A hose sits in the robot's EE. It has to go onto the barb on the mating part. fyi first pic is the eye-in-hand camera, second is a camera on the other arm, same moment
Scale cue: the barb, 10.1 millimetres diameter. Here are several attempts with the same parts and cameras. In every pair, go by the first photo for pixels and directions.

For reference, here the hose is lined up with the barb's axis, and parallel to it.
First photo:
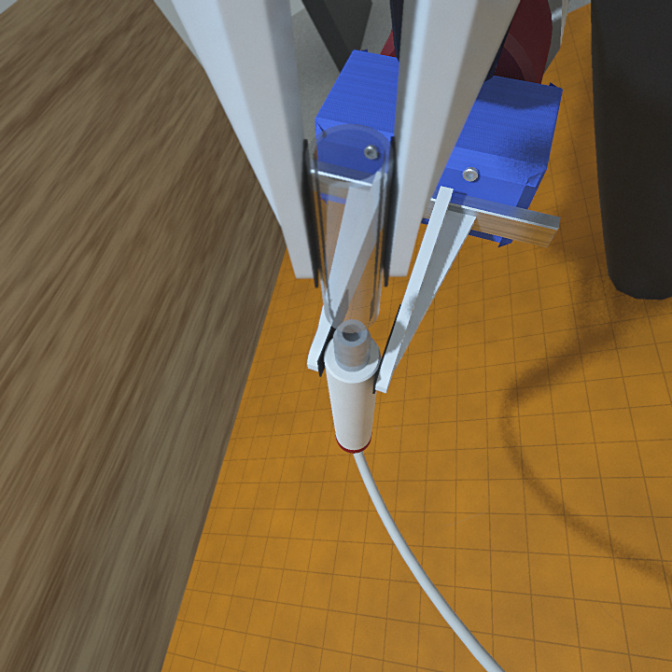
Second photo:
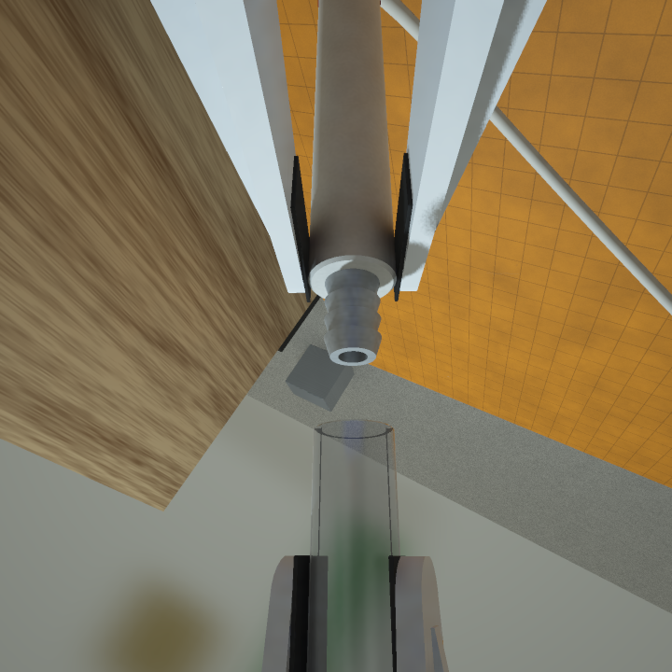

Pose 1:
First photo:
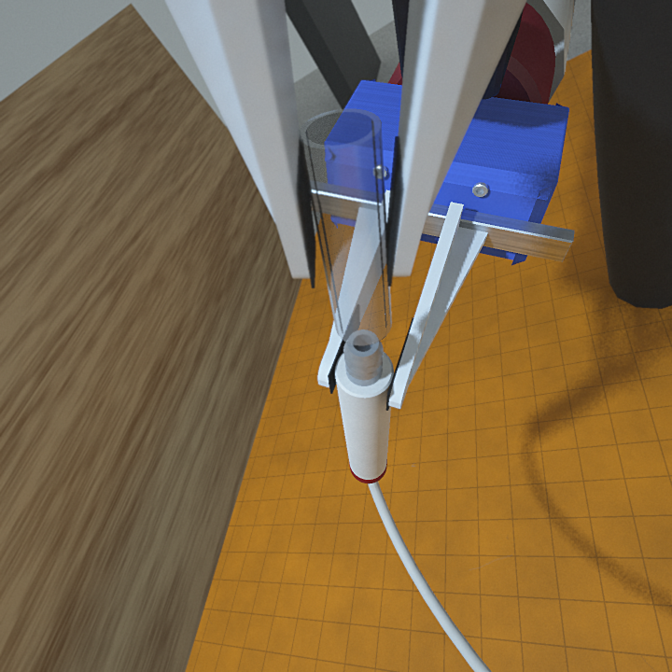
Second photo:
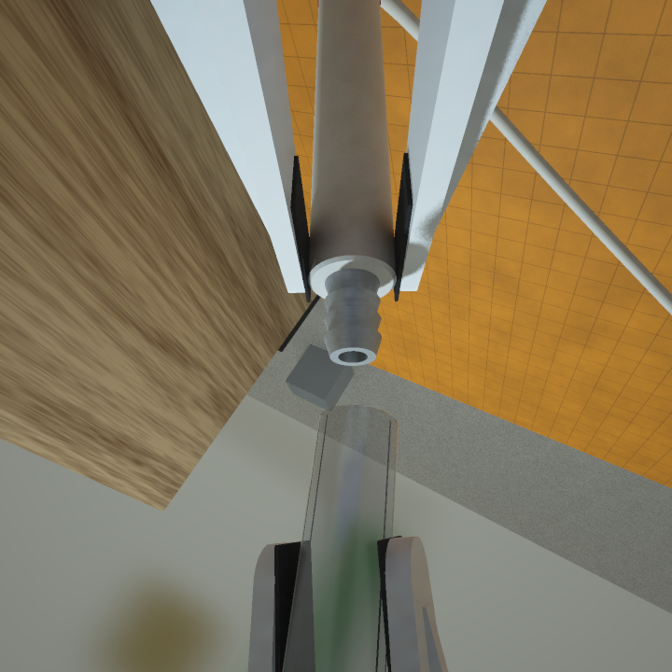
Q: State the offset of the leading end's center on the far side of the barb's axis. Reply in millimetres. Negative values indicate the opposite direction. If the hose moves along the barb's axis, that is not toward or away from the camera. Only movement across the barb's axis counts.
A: -1.5
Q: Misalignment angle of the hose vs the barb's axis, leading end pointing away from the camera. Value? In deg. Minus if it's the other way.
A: -9
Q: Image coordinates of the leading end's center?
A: [363, 324]
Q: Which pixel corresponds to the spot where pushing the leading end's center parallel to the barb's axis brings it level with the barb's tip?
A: [364, 348]
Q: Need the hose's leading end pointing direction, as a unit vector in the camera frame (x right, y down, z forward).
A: [0.13, 0.64, 0.76]
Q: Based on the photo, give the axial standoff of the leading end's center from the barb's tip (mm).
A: 10.7 mm

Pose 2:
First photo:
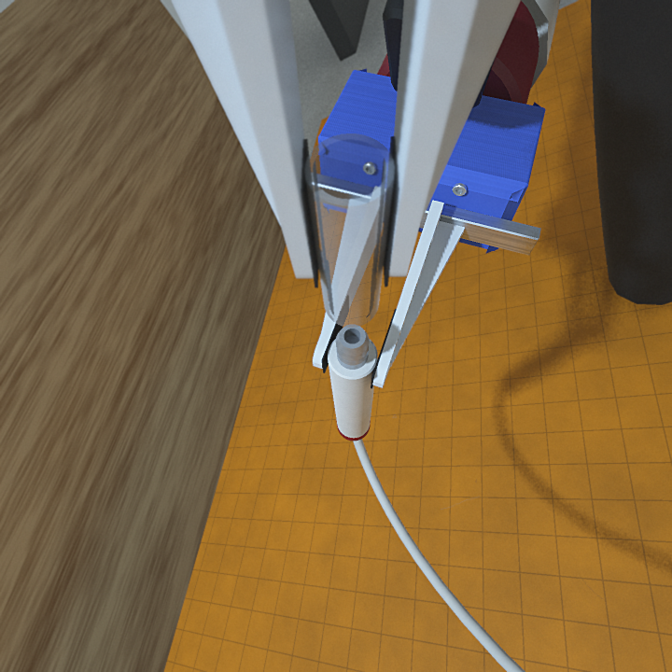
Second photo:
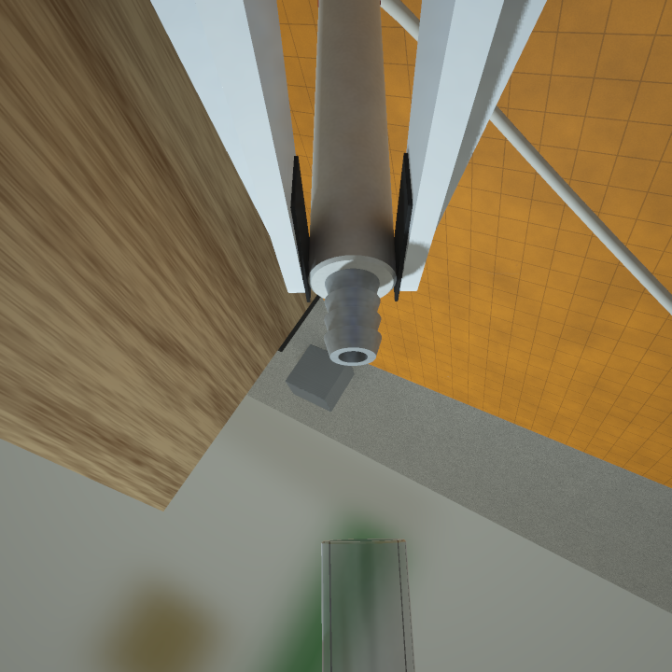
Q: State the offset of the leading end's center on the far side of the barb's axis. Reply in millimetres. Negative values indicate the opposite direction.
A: -4.3
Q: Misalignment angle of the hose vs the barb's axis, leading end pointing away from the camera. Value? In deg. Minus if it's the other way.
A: 4
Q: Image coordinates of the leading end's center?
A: [351, 302]
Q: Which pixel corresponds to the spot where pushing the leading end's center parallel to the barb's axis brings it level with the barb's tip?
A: [352, 349]
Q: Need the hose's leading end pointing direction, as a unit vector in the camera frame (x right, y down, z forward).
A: [0.04, 0.35, 0.94]
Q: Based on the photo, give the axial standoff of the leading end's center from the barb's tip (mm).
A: 28.3 mm

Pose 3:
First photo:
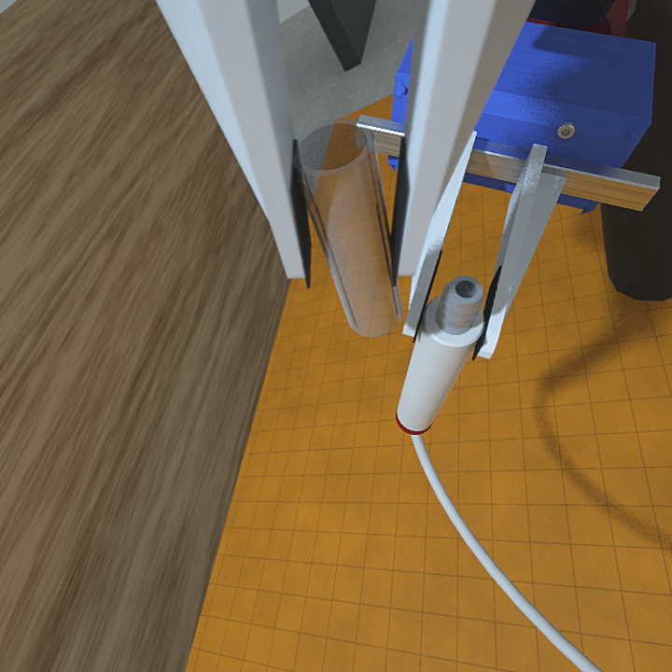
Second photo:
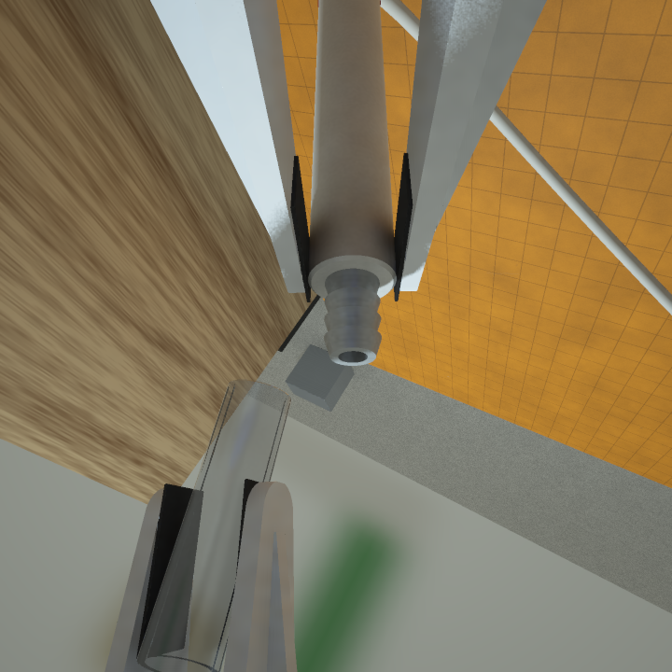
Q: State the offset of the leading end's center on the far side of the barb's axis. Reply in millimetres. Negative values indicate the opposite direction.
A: -13.0
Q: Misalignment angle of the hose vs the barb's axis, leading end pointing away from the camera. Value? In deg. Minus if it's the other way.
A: -2
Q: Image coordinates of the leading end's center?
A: [375, 314]
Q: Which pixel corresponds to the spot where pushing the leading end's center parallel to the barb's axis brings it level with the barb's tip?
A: [374, 316]
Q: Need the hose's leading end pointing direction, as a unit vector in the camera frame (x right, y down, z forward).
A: [0.21, 0.51, 0.84]
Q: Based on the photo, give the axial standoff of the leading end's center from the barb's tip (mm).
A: 1.4 mm

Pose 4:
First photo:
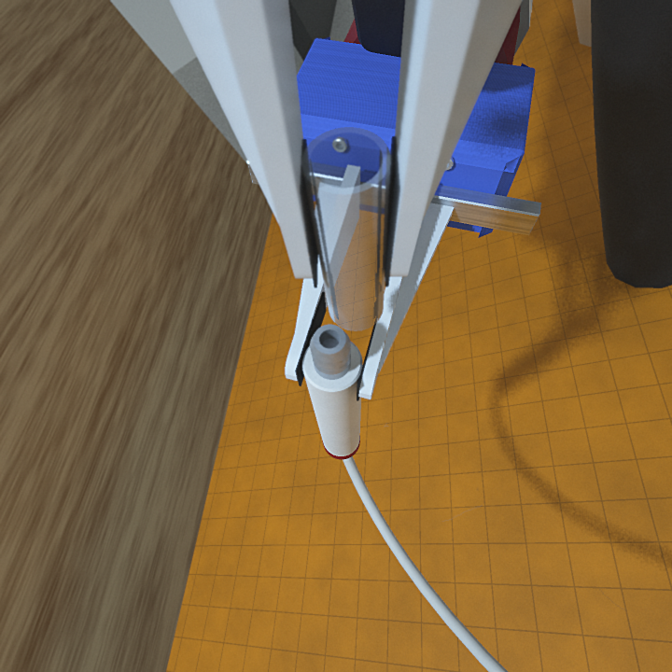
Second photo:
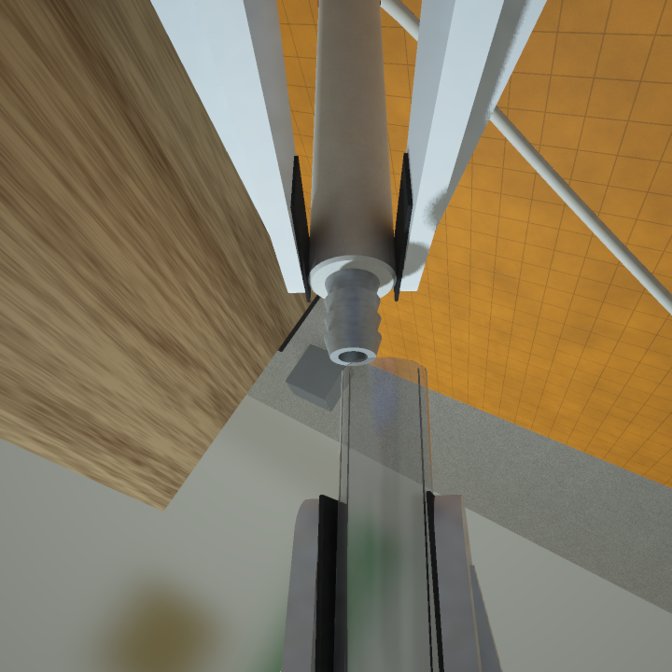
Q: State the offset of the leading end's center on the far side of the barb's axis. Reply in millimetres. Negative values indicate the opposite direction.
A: 5.4
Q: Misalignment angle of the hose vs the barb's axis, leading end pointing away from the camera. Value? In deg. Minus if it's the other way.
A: 1
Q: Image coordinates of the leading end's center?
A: [356, 306]
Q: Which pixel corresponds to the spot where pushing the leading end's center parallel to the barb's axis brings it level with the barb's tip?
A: [356, 317]
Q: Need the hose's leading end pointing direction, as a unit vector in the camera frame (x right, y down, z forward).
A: [0.07, 0.41, 0.91]
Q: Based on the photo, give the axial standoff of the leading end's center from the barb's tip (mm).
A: 5.5 mm
